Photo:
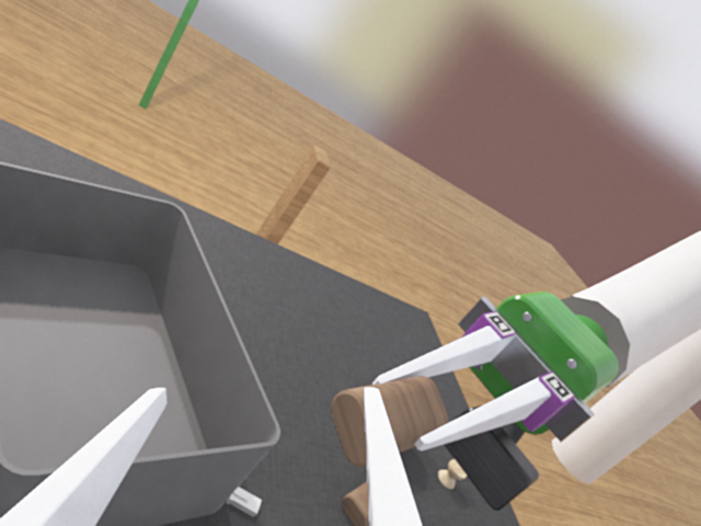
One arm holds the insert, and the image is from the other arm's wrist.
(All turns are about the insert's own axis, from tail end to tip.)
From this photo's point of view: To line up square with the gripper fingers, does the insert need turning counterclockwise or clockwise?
counterclockwise
